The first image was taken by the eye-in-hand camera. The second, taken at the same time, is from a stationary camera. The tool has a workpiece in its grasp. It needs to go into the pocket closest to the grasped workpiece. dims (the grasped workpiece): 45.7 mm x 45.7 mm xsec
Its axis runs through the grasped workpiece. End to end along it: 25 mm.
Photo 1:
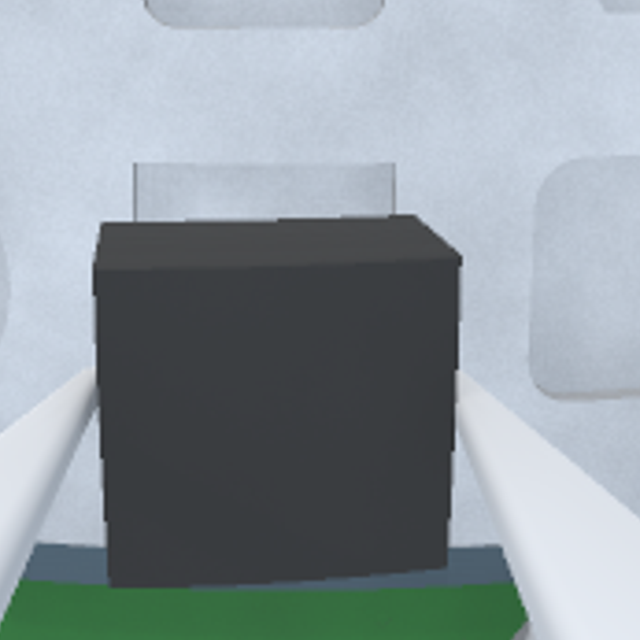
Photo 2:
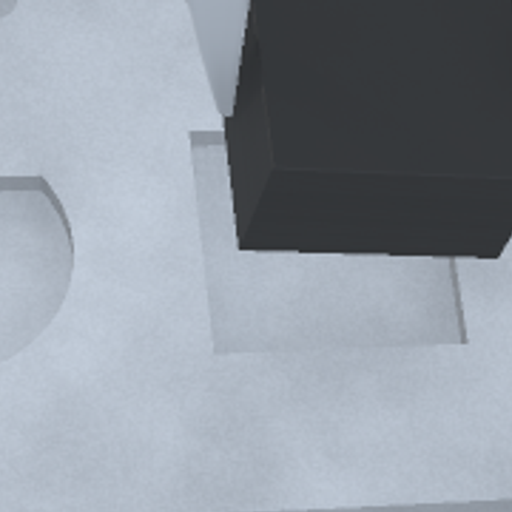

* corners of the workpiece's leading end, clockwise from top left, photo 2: (210, 19), (462, 34), (497, 259), (237, 251)
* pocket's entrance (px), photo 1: (264, 291)
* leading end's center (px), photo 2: (353, 139)

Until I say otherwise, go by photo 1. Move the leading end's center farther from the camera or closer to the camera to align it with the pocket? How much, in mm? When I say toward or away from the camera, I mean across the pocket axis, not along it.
closer, 1.8 mm

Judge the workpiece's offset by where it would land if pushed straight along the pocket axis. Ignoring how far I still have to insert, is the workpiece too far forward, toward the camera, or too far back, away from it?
It's too far back.
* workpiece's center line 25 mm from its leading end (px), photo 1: (281, 433)
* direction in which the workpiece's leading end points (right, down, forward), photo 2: [-0.26, 0.36, 0.89]
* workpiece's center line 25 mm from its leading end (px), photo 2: (392, 54)
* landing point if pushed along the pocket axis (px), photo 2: (328, 245)
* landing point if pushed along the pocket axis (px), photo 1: (264, 300)
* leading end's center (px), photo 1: (260, 366)
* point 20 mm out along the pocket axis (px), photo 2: (341, 177)
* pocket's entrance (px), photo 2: (327, 236)
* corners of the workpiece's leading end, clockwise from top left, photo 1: (101, 221), (413, 213), (405, 490), (112, 504)
